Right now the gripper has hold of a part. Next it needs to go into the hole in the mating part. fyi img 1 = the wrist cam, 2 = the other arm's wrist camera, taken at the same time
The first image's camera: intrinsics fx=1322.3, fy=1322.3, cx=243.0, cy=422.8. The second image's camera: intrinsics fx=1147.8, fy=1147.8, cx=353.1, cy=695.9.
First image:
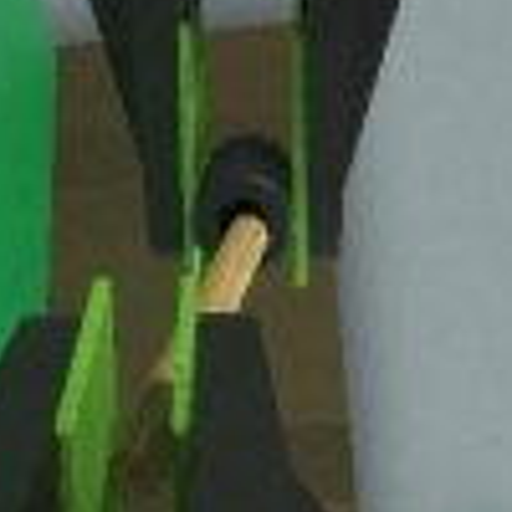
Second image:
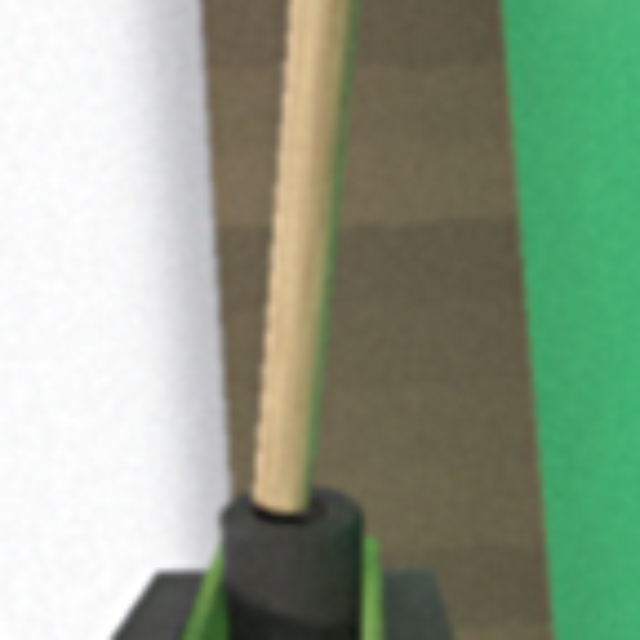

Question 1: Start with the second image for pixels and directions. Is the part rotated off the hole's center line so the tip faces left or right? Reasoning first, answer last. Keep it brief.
Tip at (282, 500)
30 mm back along its center line: (320, 64)
If it were straight, that would be at (264, 61)
The difference has a component of 55.6 px right
At about 15.48 px/mm, that's 55.6 / 15.48 = 3.6 mm
Its back end leans asin(3.6 / 30) = 7° that way, so its tip points left
So: Left
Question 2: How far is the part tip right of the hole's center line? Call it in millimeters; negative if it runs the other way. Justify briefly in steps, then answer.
Tip at (282, 500), hole at (291, 509)
Gap along the axis ≈ 0.4 mm
Pushed straight in, it lands at (282, 505)
Its miss has a component of 8.1 px left
Scale that way ≈ 12.86 px/mm
Offset = 8.1 / 12.86 = 0.6 mm
So: -0.6
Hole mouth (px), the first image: (242, 226)
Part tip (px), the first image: (248, 235)
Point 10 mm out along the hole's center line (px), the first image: (238, 252)
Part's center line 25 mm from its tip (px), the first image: (208, 316)
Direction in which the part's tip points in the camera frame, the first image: [0.15, -0.43, 0.89]
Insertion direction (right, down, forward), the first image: [0.03, -0.40, 0.91]
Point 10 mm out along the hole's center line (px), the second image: (286, 381)
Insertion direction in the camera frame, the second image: [0.01, 0.85, 0.53]
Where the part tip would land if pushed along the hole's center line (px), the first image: (248, 234)
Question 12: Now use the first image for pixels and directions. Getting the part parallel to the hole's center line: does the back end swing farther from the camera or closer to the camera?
Closer
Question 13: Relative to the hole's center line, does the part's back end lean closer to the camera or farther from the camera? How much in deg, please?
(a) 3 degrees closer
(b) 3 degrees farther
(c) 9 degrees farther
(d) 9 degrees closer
b
